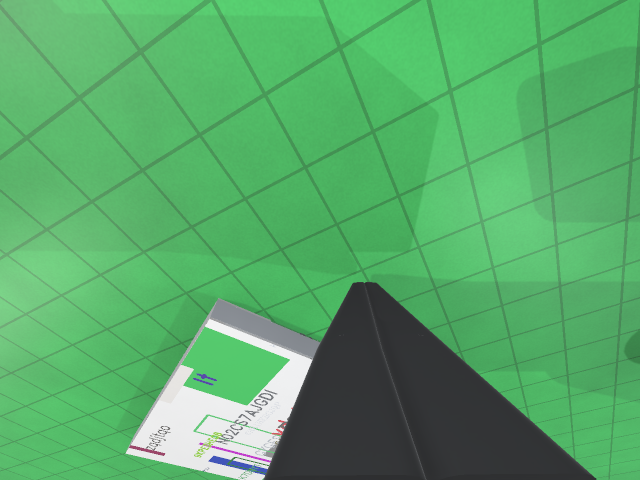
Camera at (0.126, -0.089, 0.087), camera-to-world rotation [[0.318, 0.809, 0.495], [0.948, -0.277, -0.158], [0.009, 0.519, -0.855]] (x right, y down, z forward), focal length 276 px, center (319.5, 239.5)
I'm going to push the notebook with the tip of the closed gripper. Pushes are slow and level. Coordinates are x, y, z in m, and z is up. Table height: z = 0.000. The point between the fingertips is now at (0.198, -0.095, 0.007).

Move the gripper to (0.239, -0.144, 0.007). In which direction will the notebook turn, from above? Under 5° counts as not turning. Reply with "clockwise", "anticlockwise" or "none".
none

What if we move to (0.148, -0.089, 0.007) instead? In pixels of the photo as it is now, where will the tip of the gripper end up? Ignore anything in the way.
(343, 156)
